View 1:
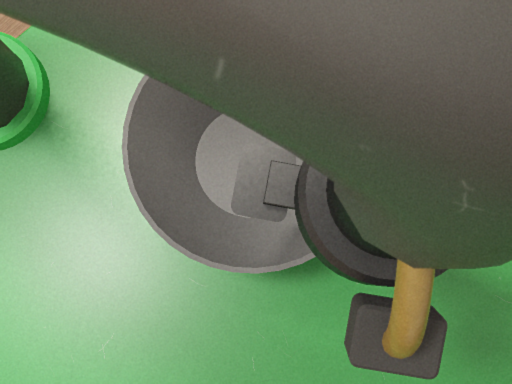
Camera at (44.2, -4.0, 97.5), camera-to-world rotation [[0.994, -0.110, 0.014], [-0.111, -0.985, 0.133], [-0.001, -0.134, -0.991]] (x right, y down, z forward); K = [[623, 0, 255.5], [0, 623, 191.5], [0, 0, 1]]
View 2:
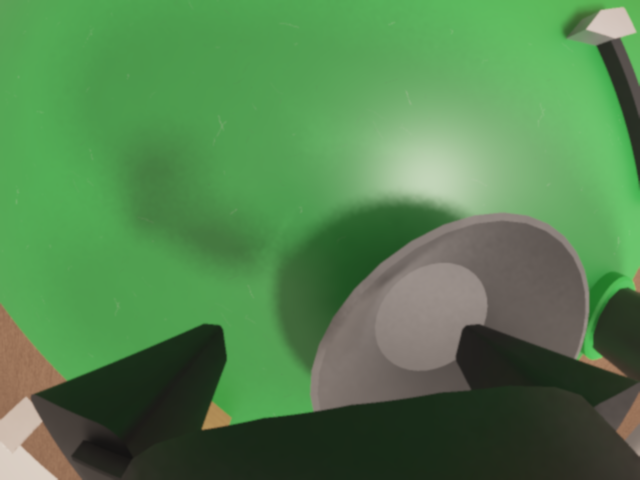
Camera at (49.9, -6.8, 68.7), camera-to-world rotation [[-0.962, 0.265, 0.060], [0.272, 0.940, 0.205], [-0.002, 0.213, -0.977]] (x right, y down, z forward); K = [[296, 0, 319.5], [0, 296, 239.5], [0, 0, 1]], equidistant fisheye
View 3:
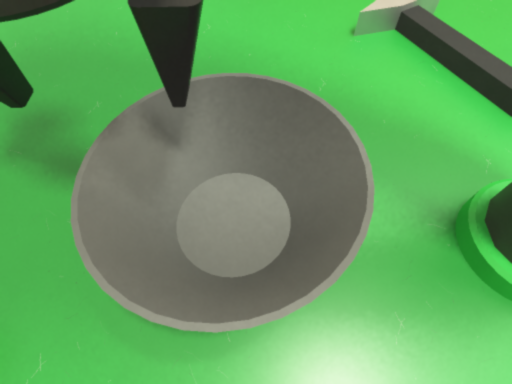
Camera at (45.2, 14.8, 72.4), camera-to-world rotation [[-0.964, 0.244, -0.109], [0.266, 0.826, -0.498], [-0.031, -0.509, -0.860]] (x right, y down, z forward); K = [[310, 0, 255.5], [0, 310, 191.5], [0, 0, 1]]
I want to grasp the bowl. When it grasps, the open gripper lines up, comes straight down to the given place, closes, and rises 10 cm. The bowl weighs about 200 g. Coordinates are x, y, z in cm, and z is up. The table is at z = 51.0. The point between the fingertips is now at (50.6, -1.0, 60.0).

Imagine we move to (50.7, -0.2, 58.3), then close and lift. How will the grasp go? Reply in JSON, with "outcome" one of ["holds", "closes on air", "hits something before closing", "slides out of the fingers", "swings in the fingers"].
{"outcome": "closes on air"}

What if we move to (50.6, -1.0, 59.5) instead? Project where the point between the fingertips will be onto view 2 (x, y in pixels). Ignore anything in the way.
(344, 342)

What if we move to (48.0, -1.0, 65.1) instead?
(478, 437)

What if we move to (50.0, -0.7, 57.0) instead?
(355, 314)

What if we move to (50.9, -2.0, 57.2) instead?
(328, 294)
